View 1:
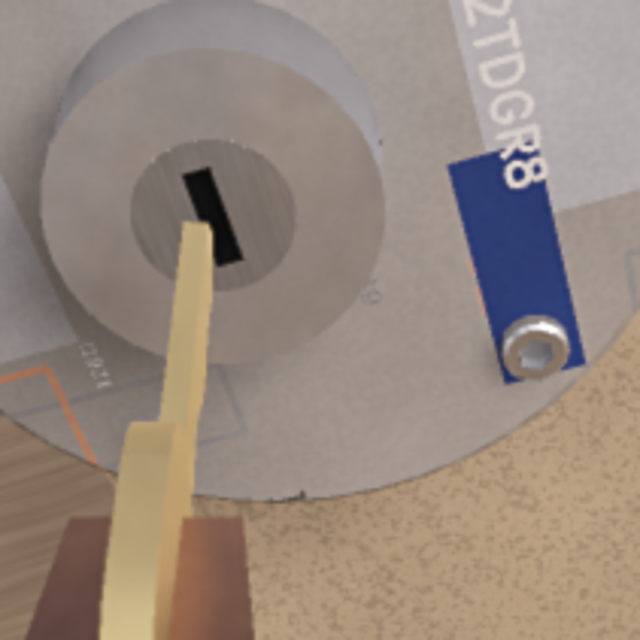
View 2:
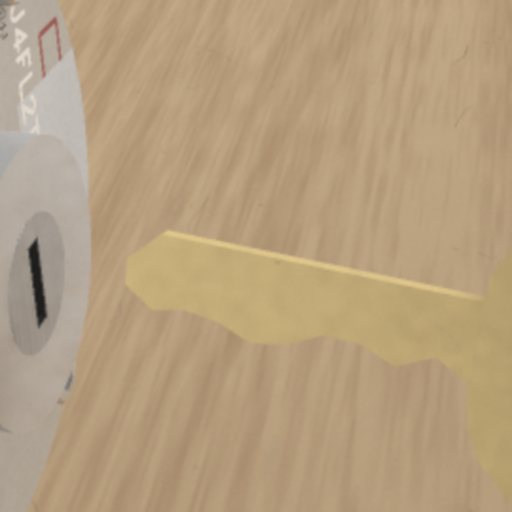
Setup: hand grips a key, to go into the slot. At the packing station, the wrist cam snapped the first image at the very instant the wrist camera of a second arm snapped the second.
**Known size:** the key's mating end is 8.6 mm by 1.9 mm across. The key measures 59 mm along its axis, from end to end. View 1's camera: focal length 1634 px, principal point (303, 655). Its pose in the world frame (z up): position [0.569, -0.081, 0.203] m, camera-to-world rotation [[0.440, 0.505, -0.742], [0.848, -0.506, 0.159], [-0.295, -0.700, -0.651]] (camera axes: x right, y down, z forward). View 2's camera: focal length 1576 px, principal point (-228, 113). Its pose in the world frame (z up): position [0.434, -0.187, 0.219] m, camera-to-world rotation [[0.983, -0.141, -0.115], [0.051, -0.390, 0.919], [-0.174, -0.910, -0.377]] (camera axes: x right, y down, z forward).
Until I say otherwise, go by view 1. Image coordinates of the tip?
(200, 245)
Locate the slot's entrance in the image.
(213, 217)
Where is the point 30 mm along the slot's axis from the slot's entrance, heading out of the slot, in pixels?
(195, 414)
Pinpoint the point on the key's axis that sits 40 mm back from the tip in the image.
(161, 602)
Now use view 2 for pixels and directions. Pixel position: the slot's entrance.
(37, 283)
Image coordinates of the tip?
(129, 268)
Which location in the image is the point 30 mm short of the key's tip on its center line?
(457, 342)
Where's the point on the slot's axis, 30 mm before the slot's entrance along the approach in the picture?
(345, 320)
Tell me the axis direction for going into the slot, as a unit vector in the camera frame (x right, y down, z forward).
[-0.85, -0.06, 0.53]
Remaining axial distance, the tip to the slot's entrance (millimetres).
9.8 mm
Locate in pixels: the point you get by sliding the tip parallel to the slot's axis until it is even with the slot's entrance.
(35, 258)
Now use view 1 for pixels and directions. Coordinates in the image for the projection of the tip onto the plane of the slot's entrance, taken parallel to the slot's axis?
(206, 189)
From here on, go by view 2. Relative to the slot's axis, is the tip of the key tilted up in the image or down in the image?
Up
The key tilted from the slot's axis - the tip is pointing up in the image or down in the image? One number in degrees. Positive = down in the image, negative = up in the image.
-6.1
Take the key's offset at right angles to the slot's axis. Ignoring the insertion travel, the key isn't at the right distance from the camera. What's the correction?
Move it farther from the camera.
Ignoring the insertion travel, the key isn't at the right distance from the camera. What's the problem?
It's too close to the camera.
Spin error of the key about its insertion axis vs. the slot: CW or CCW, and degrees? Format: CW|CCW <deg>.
CW 17.2
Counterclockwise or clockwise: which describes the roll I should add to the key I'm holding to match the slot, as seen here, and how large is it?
Counterclockwise, 17.2°.
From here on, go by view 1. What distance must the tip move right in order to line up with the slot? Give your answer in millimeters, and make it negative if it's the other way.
0.8
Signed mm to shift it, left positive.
-0.8 mm
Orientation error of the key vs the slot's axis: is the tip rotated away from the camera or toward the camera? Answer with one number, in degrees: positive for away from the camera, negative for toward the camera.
-6.1
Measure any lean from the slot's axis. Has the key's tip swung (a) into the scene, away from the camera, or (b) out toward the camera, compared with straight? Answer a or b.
b
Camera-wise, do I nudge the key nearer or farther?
farther
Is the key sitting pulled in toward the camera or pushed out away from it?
Pulled in toward the camera, 2.6 mm.
